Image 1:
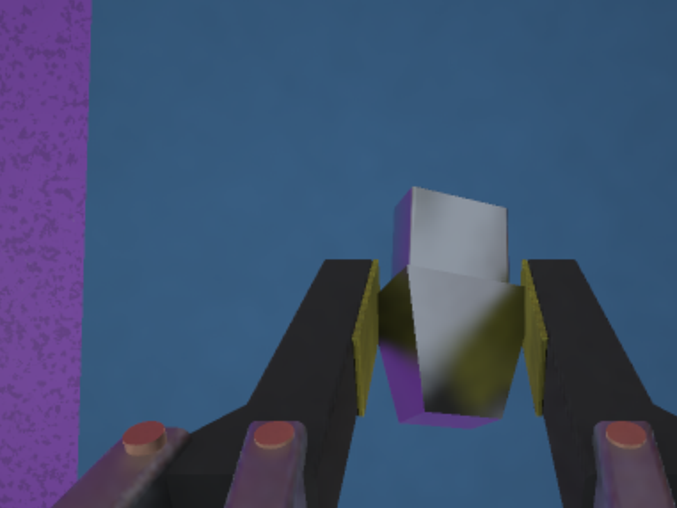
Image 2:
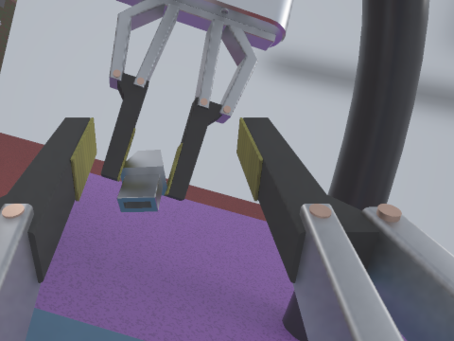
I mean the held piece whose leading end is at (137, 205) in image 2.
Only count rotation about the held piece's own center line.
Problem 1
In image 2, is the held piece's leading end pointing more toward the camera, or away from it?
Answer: toward
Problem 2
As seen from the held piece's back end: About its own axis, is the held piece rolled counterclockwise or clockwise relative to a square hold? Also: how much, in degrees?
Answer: clockwise, 25°
